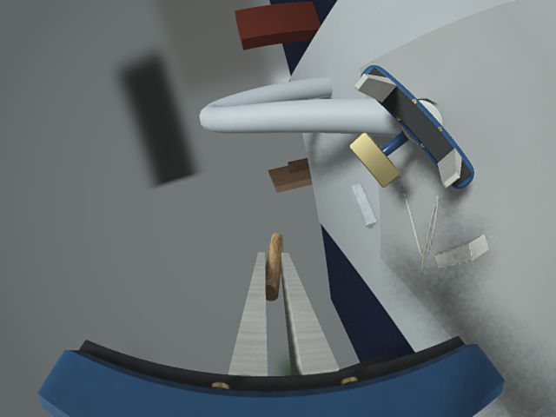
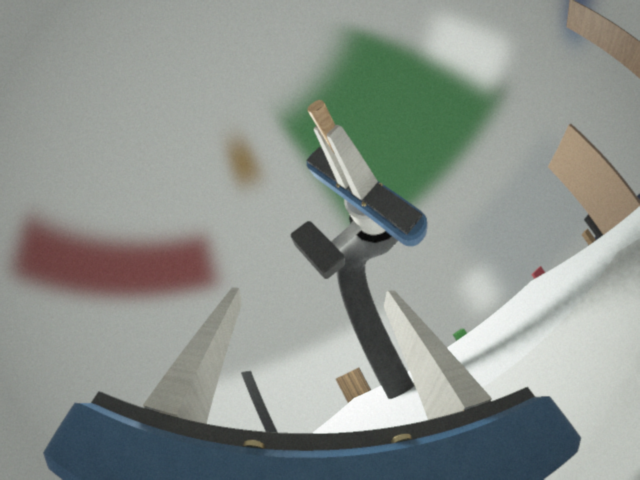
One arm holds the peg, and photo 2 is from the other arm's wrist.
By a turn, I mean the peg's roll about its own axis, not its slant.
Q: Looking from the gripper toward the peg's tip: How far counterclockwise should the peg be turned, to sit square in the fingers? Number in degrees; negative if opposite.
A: -15

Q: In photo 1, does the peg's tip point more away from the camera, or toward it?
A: Away
